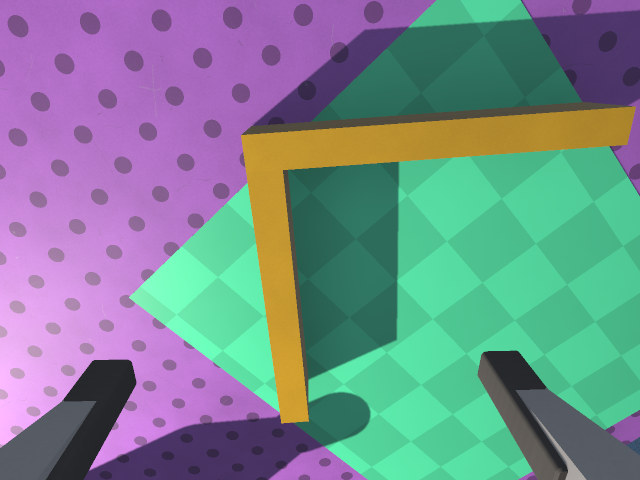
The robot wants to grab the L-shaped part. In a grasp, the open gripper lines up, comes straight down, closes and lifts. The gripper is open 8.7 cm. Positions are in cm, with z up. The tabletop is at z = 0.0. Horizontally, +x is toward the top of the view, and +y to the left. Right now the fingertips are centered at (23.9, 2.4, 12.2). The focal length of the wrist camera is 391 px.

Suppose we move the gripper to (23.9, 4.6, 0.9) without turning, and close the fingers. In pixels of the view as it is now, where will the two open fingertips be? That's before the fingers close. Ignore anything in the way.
(179, 220) and (347, 218)

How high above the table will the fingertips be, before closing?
0.9 cm

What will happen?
It's held firmly, and lifts cleanly.

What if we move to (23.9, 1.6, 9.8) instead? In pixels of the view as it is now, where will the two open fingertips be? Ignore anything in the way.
(193, 316) and (471, 310)

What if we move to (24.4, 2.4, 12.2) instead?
(131, 355) and (481, 347)

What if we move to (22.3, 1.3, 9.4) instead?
(209, 351) and (467, 346)

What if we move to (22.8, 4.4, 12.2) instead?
(63, 407) and (397, 398)

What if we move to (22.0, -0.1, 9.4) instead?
(252, 356) and (506, 351)

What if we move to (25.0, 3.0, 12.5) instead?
(93, 341) and (462, 334)

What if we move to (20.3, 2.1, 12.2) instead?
(167, 471) and (468, 461)

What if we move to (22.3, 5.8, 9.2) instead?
(75, 350) and (335, 344)
